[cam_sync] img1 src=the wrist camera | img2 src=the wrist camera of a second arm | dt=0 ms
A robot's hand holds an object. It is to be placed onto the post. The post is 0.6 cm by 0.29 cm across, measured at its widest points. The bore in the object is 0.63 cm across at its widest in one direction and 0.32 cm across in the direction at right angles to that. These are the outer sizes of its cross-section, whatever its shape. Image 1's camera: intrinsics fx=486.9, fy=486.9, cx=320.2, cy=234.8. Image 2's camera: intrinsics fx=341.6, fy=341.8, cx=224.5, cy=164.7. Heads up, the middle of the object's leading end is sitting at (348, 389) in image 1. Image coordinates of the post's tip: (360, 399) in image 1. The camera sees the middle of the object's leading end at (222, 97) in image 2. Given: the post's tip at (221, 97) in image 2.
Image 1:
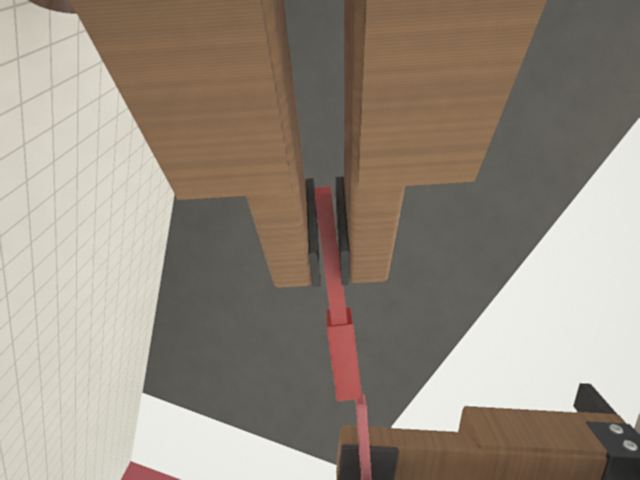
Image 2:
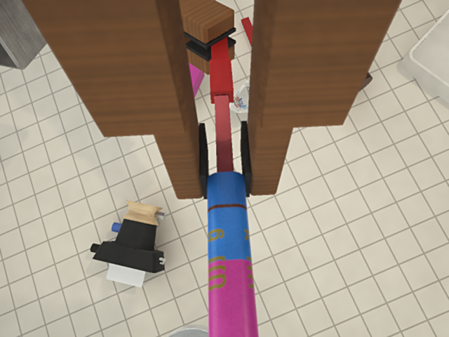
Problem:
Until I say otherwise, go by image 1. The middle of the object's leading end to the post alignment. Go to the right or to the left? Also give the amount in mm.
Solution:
Right, 3.3 mm
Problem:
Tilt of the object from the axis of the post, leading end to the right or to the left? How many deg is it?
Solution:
Right, 2°
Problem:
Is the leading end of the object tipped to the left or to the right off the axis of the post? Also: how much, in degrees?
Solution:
Right, 2°
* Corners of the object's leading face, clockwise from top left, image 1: (335, 380), (359, 377), (361, 399), (337, 401)
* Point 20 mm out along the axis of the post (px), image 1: (356, 339)
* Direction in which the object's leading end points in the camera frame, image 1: [0.13, 0.94, 0.31]
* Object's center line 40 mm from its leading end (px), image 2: (219, 47)
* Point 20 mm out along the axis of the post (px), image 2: (220, 68)
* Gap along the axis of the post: 3.6 mm
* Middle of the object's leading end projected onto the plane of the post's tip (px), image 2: (222, 103)
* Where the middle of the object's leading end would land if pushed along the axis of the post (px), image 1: (349, 399)
